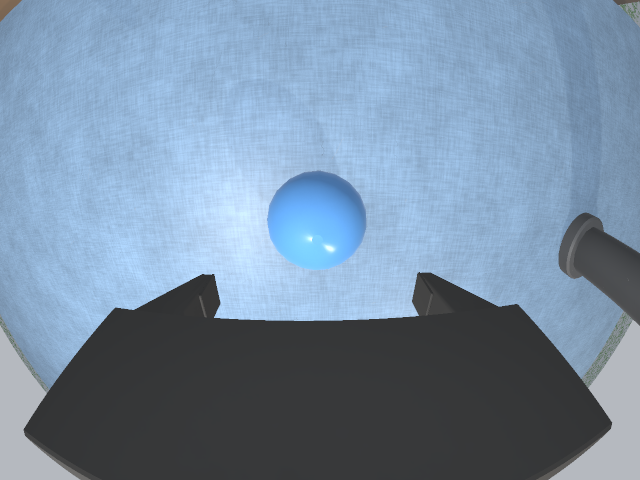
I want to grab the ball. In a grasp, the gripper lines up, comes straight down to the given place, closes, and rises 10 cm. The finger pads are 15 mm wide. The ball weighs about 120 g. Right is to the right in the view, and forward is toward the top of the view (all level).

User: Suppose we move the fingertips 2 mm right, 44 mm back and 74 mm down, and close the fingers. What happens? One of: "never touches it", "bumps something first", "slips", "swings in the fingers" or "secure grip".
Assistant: never touches it

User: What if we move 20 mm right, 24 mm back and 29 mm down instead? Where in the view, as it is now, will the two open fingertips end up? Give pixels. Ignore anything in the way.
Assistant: [275, 297] and [423, 293]

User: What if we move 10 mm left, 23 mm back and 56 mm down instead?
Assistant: [235, 270] and [366, 270]
